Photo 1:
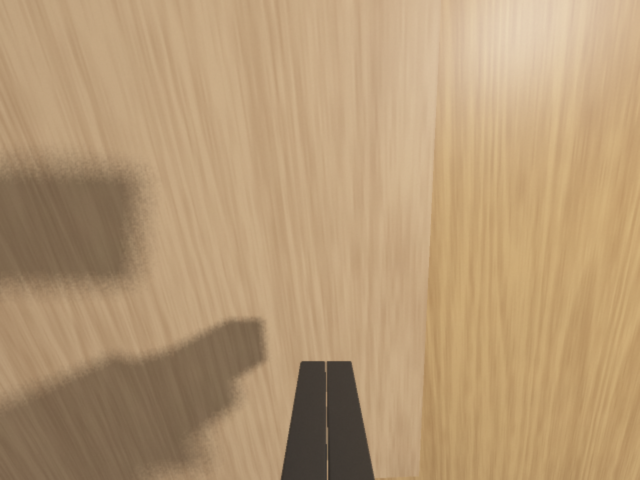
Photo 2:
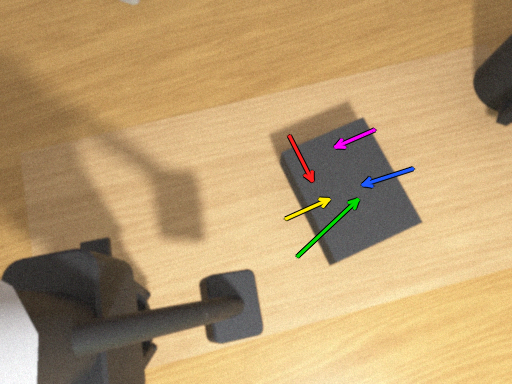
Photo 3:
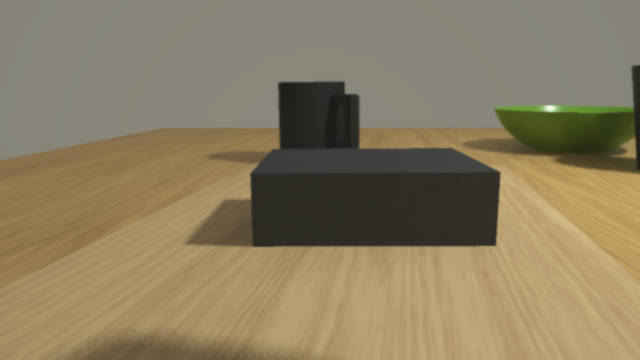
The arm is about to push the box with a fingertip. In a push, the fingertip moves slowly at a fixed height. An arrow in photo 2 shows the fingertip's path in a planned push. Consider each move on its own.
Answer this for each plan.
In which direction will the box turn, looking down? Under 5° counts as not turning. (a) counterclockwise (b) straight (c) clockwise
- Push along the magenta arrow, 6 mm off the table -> a
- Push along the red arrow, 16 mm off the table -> a
